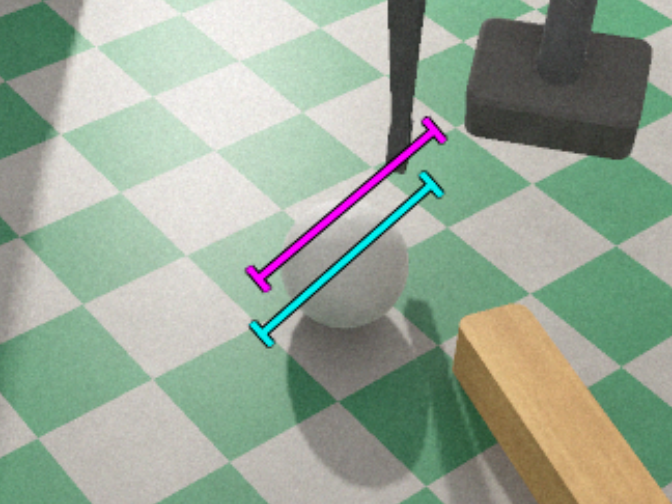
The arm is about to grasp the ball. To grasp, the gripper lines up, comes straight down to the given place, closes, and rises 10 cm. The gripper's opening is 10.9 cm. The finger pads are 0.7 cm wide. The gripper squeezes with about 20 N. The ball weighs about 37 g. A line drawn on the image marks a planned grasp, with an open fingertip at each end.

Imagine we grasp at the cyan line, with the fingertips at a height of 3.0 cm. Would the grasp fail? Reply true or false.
false
